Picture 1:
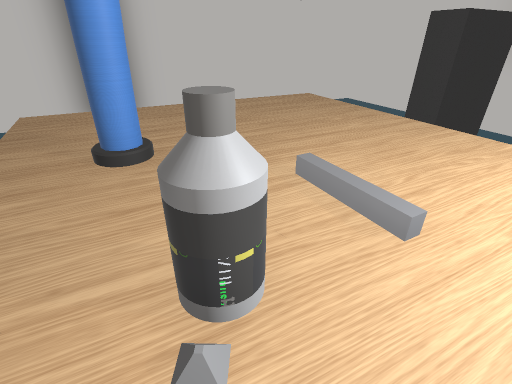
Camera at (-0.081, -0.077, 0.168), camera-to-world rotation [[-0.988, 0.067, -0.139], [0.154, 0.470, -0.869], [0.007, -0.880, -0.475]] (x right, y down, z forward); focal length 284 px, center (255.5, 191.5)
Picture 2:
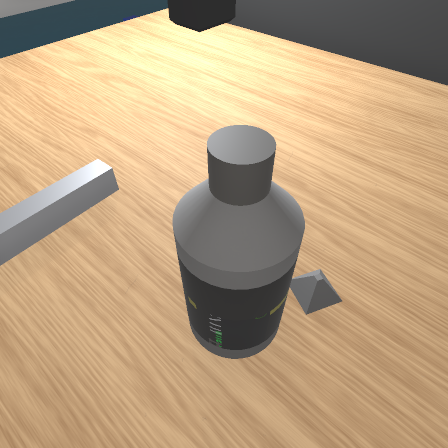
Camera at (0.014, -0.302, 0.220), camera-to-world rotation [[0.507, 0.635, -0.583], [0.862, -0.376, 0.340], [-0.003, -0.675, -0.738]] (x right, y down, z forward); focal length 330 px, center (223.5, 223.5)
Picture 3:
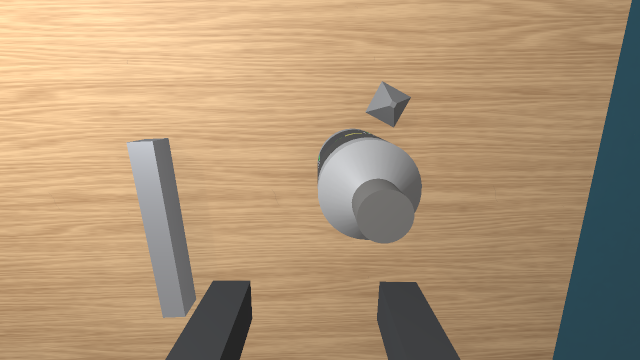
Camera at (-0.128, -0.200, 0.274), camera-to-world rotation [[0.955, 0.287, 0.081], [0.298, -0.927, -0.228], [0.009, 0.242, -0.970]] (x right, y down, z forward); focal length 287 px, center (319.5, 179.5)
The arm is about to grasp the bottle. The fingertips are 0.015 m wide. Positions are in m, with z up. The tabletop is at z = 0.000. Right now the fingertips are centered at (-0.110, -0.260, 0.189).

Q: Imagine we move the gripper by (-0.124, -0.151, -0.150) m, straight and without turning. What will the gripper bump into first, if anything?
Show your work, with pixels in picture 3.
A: Path of the gripper's tip: (314, 298) to (143, 295)
Height above the table: 0.189 m to 0.038 m
Nothing is in the way.
Answer: Nothing

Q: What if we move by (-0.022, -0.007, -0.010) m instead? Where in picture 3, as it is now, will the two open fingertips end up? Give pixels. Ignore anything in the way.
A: (196, 280) and (310, 281)

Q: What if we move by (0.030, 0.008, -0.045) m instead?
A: (335, 241) and (421, 242)

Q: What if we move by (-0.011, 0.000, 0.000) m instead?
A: (219, 289) and (346, 290)

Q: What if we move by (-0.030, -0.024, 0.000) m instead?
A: (154, 332) and (276, 332)

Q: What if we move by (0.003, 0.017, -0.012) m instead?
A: (278, 240) and (394, 241)
